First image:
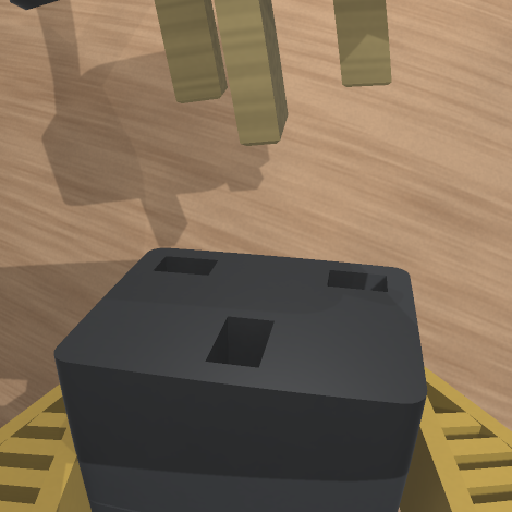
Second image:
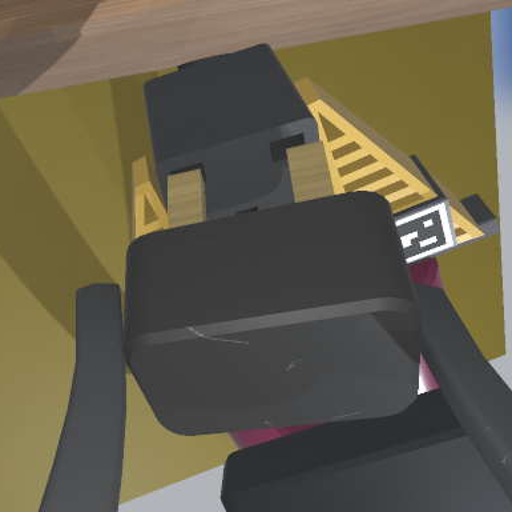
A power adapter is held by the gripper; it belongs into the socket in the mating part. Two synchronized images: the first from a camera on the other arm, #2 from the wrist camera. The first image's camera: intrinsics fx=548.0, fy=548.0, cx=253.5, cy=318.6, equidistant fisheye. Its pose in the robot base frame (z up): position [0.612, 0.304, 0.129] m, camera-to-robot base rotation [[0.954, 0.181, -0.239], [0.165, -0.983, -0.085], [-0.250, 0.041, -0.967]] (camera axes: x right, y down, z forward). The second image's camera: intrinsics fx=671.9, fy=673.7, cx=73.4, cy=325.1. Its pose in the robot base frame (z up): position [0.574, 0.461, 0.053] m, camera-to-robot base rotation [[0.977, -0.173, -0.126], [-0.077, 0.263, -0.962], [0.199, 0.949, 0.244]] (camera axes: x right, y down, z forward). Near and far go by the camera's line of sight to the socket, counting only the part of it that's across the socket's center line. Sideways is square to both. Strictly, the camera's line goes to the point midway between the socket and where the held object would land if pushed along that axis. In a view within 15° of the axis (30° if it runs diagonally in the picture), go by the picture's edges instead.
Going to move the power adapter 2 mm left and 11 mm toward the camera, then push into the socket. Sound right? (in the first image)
Not yet. Swing the power adapter's back end 9.2° right and 10.7° away from the camera, pivoting on its leading end. Then make that move, and guide it straight in.
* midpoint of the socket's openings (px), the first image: (256, 306)
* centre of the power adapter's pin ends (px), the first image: (274, 110)
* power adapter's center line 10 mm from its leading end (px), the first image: (261, 28)
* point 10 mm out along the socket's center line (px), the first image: (257, 219)
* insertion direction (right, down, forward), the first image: [-0.01, 0.88, 0.48]
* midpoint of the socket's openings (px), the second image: (244, 198)
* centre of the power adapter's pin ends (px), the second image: (251, 201)
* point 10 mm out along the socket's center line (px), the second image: (252, 221)
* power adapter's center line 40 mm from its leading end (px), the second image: (271, 372)
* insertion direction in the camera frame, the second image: [0.02, -0.64, 0.76]
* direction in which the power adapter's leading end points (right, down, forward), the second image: [0.07, -0.80, 0.59]
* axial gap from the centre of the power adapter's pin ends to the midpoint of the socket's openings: 20 mm
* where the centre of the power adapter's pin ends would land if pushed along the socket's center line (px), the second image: (235, 155)
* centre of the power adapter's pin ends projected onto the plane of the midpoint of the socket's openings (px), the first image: (270, 267)
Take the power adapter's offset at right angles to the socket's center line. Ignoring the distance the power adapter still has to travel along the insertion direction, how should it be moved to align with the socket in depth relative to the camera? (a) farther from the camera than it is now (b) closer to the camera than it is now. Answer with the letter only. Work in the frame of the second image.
a
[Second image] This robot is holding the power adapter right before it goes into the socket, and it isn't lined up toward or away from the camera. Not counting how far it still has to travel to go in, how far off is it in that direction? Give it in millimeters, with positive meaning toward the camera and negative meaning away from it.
+11 mm
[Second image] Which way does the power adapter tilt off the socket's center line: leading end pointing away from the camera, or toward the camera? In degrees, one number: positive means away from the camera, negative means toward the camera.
-11.0
